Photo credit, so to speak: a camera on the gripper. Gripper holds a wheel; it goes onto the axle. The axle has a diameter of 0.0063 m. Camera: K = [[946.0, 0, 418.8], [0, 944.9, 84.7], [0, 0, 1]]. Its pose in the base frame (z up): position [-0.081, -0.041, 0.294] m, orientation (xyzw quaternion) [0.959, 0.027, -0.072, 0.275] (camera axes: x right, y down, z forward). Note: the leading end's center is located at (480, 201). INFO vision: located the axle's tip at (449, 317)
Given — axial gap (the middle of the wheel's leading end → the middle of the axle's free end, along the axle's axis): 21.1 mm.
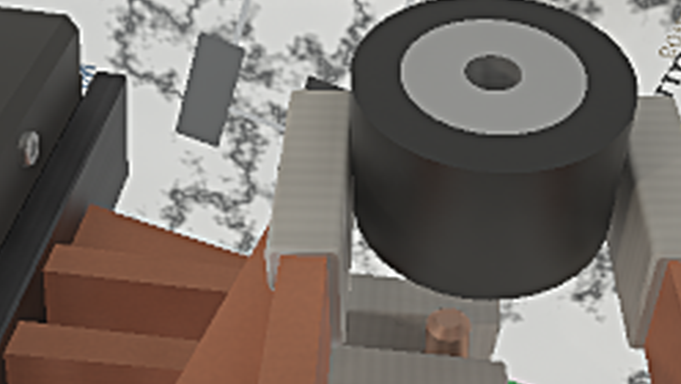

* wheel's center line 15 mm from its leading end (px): (489, 114)
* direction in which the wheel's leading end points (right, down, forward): [-0.03, 0.78, 0.63]
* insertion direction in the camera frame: [-0.04, 0.85, 0.53]
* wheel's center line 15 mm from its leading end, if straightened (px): (489, 105)
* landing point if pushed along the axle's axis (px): (469, 318)
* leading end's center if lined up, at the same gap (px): (458, 201)
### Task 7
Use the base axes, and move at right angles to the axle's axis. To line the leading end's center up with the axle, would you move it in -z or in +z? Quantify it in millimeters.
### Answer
0.4 mm +z
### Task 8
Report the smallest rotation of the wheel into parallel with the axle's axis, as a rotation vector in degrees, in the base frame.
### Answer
[-7, 0, 0]
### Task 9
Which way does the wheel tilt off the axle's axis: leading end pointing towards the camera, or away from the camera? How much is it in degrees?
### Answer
6.8° away
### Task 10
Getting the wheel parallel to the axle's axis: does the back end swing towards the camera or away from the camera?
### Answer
away
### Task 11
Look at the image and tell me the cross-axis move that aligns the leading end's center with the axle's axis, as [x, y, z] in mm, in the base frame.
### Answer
[-2.9, 0.1, 0.4]
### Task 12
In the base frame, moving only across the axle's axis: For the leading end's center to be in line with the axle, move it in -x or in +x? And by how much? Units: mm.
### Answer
2.9 mm -x
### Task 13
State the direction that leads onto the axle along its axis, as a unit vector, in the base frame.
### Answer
[-0.03, -1.00, 0.00]
